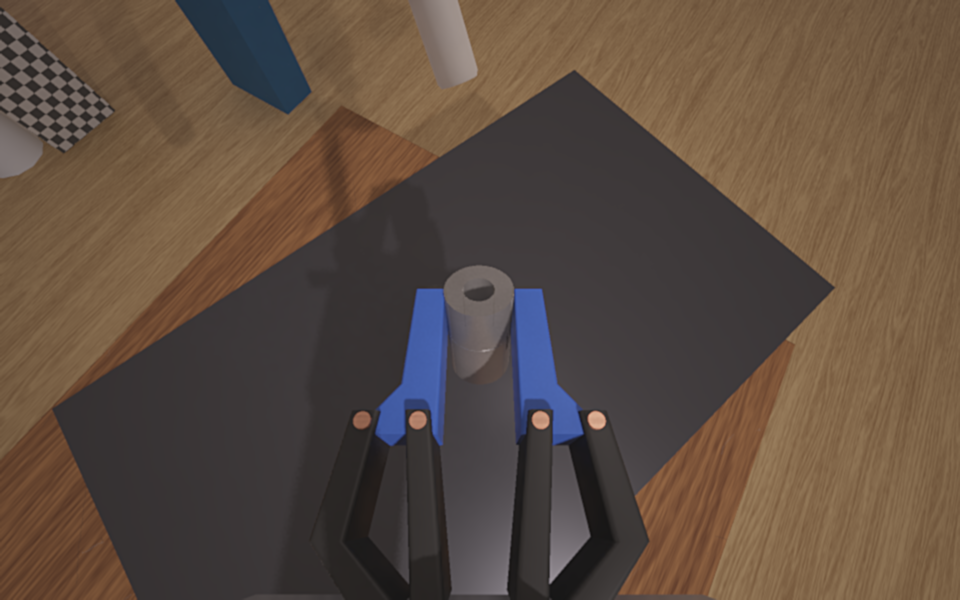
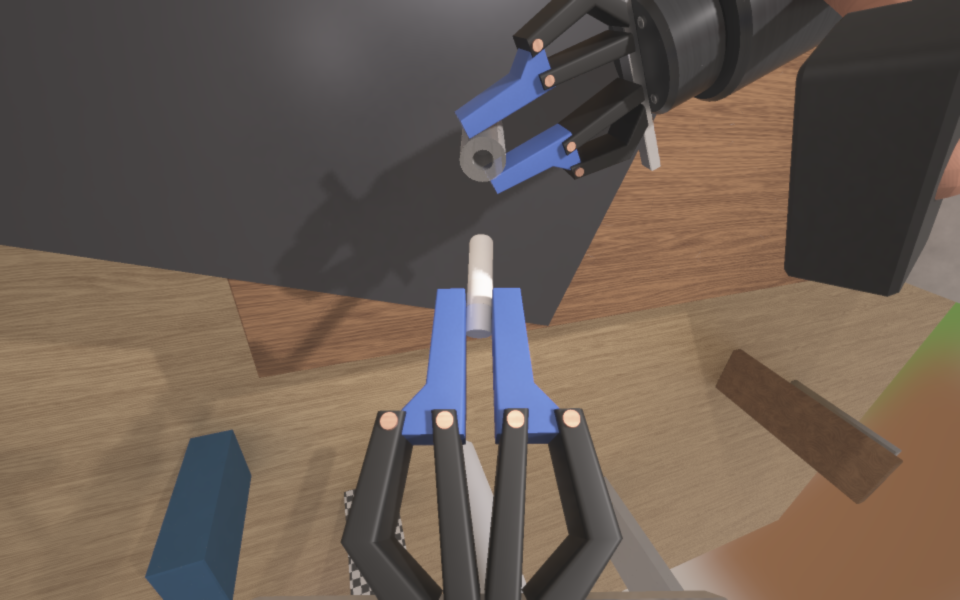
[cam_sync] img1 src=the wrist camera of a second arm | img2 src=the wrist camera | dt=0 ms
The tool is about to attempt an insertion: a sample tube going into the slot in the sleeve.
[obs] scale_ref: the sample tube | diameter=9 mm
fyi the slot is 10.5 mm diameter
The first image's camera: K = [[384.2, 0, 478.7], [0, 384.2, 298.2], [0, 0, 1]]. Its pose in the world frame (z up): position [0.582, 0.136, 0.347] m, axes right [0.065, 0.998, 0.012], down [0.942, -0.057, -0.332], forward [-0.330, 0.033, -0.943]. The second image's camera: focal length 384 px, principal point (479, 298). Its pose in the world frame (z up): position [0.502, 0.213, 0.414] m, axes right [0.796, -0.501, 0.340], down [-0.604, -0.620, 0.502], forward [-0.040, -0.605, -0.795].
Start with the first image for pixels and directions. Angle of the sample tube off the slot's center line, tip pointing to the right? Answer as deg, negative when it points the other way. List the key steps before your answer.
Tip at (459, 81)
10 mm back along its center line: (441, 27)
If it were straight, that would be at (456, 25)
The difference has a component of 15.1 px to the left
At about 5.09 px/mm, that's 15.1 / 5.09 = 3.0 mm
Its tail end leans asin(3.0 / 10) = 17° that way, so its tip points to the right
Final answer: 17

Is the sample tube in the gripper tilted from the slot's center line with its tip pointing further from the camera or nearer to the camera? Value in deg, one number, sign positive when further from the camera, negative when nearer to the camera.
-12

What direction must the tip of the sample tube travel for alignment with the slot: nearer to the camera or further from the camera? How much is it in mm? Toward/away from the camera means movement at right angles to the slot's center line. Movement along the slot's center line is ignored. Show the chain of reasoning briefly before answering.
The first image: tip at (459, 81), slot at (478, 289)
The second image: tip at (481, 240), slot at (482, 160)
Let g be the gap along the axis, d the offset away from the first image's camera, and s the offset to the right in the first image
s ≈ -3.2 mm
In the first image it looks 44.3 mm out along the axis: 0.69 g + 0.72 d + 0.01 s = 44.3
In the second image it looks -0.9 mm across the axis (right is positive): -0.89 d - 0.46 s = -0.9
Solving: g = 61.5 mm, d = 2.7 mm
Final answer: Nearer, 2.7 mm
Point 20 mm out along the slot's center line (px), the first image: (477, 241)
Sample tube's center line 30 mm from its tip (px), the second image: (479, 311)
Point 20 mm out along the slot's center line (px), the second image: (483, 179)
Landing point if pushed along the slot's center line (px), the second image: (481, 168)
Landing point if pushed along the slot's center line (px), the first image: (468, 284)

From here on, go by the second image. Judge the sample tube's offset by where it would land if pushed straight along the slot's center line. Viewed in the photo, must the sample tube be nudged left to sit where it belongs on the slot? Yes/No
No

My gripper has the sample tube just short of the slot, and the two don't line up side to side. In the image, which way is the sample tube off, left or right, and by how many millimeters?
Left, 0.9 mm
